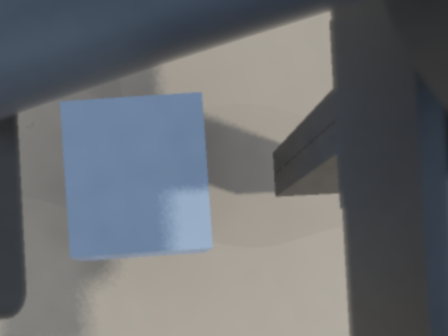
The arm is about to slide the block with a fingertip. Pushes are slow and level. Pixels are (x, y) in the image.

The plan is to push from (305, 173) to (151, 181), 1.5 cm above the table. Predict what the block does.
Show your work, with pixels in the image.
In the image, it goes mostly left.
The center of mass is at (136, 181).
The push's line passes through the center of mass.
Pushing left, through the center of mass, slides it with almost no turn.
Answer: It slides along with almost no turn.
